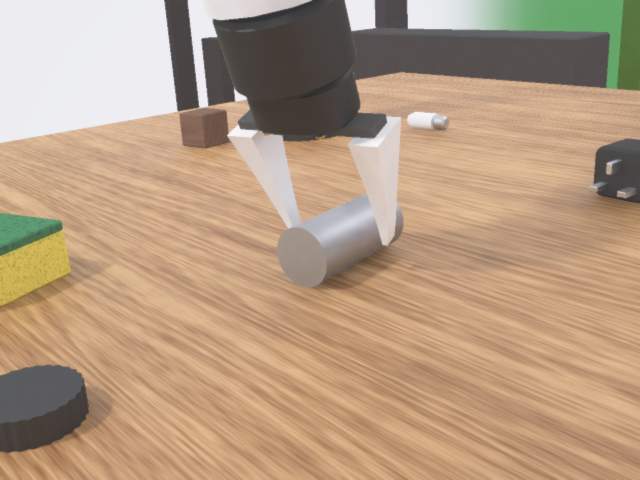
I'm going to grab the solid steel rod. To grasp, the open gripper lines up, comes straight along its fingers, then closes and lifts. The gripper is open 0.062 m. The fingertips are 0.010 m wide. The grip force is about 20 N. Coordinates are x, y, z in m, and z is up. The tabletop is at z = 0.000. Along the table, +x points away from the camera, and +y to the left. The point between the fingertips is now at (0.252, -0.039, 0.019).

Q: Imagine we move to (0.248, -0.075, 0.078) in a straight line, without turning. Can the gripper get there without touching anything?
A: Yes
